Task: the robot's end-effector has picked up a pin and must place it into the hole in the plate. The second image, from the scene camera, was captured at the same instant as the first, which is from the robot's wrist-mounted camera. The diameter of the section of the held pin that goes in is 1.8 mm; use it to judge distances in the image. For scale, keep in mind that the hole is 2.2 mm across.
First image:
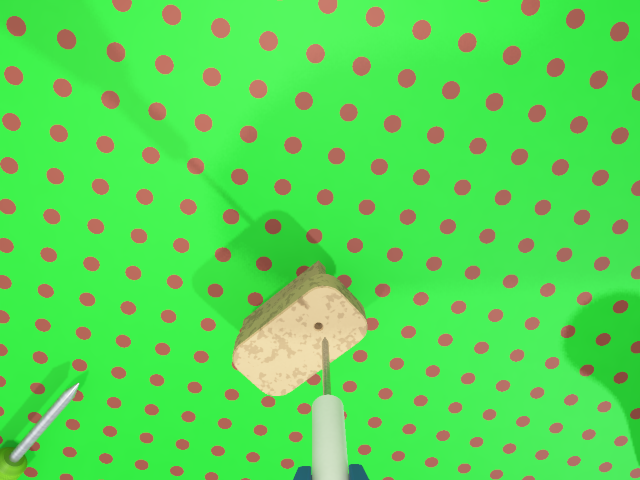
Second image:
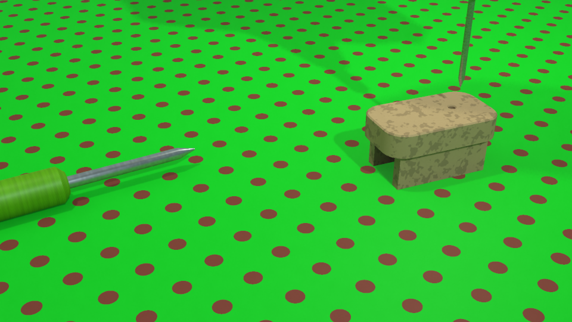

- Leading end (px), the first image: (324, 337)
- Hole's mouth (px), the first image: (318, 326)
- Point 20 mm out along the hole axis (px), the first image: (319, 372)
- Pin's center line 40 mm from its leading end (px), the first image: (329, 450)
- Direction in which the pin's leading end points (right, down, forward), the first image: [-0.01, -0.38, 0.93]
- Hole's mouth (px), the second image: (451, 106)
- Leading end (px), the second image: (460, 86)
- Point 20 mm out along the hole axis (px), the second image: (460, 42)
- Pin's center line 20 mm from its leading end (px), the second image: (469, 19)
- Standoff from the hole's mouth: 6.3 mm
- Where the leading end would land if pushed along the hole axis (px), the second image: (457, 106)
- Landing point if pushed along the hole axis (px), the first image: (324, 324)
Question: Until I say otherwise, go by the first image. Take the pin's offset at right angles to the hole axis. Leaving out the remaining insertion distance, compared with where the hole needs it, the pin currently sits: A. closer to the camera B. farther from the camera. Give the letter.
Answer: A
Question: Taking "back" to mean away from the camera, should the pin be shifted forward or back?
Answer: back
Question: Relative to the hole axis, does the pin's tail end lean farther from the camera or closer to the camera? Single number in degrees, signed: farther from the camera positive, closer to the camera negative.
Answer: -1
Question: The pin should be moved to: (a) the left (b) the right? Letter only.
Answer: a
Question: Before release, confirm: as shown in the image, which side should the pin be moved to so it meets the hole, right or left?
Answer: Left
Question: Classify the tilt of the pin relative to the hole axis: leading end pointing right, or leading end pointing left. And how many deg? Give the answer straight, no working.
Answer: 0°
